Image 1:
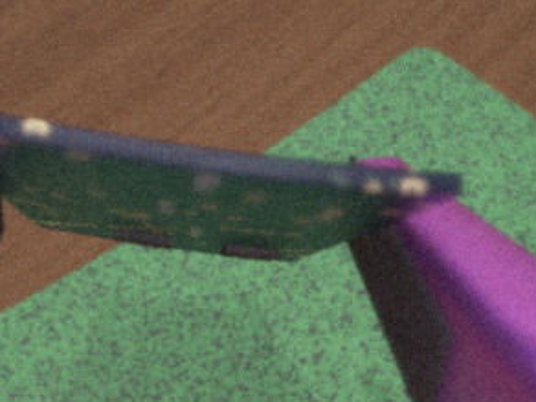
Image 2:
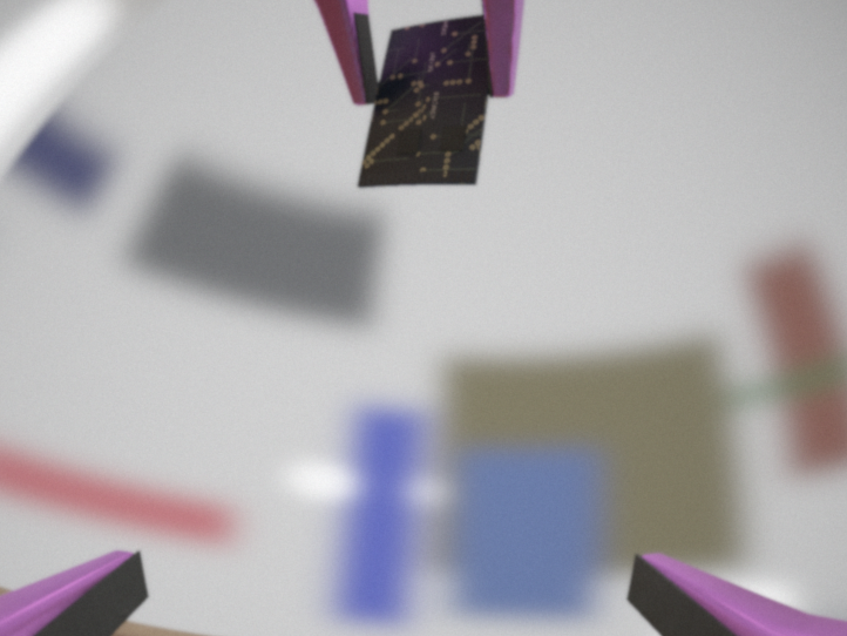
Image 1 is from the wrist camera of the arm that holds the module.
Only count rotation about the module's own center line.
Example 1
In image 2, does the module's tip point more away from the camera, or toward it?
Toward
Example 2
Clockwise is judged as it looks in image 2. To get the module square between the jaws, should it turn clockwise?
Yes
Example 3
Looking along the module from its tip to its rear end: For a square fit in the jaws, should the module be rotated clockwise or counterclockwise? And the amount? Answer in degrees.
Clockwise, 8°
